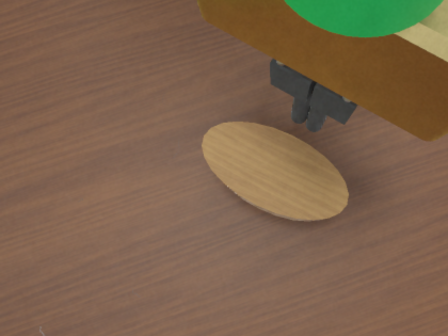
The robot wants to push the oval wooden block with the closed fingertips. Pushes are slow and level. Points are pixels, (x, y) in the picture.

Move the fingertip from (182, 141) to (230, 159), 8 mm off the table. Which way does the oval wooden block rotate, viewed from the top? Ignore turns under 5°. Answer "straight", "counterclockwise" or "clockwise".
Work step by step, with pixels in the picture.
In the picture, it goes mostly right.
The center of mass is at (274, 174).
The push's line passes through the center of mass.
Pushing right, through the center of mass, slides it with almost no turn.
Answer: straight
